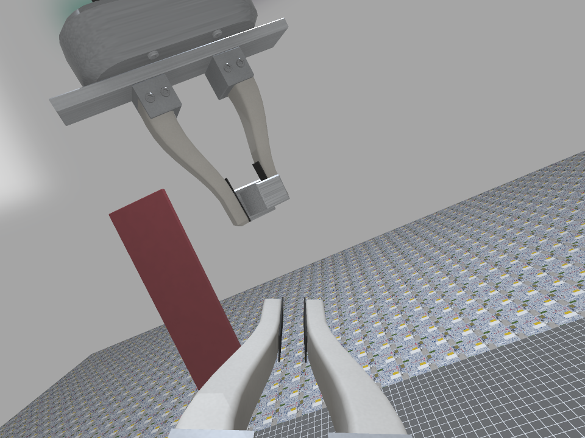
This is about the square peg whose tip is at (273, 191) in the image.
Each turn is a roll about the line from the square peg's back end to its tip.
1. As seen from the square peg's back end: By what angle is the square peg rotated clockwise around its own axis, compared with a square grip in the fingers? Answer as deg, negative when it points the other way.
-6
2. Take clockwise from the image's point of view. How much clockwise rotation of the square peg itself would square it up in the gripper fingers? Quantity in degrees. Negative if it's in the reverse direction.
-6
